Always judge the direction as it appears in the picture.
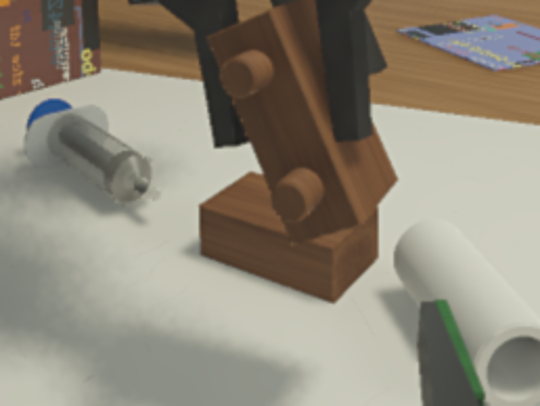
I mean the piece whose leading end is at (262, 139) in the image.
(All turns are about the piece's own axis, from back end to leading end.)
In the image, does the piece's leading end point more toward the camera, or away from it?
Toward
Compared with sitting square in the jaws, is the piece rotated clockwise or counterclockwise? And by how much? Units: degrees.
Counterclockwise, 14°
